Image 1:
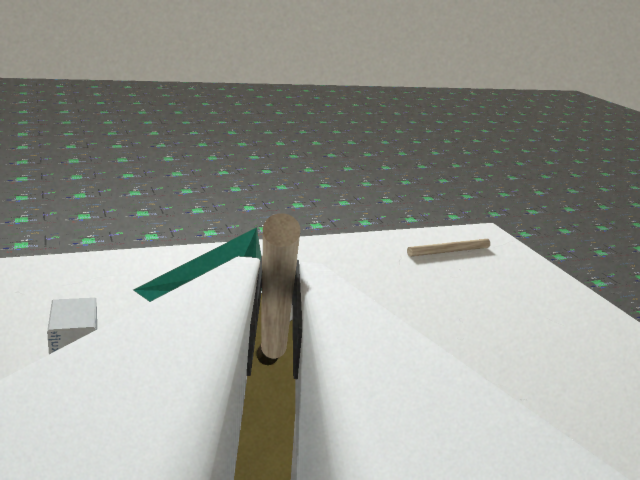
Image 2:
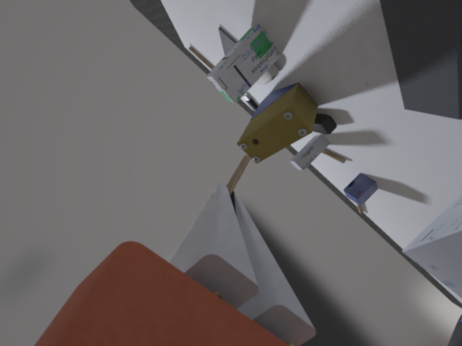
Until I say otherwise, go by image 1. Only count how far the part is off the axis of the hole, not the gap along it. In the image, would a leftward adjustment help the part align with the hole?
Yes
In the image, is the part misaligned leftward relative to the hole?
No
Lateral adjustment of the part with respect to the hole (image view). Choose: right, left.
Left
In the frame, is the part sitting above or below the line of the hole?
Below
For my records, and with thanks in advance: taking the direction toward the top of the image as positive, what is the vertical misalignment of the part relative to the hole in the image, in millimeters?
-2.3 mm
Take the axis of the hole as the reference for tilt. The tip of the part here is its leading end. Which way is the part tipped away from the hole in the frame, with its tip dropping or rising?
dropping
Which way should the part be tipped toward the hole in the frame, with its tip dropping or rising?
rising
